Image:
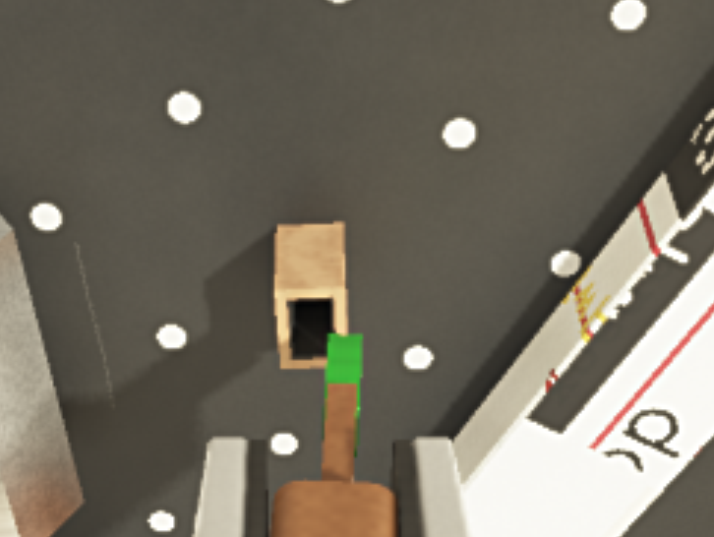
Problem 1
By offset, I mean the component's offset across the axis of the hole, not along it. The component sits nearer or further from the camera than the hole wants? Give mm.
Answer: Further, 1 mm.
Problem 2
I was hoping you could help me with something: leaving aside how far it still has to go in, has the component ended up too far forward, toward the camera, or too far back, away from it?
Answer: back
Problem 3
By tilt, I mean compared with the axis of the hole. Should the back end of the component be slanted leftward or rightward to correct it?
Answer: It should be slanted rightward.
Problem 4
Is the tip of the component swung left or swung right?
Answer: It's swung right.
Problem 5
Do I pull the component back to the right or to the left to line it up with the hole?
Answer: left
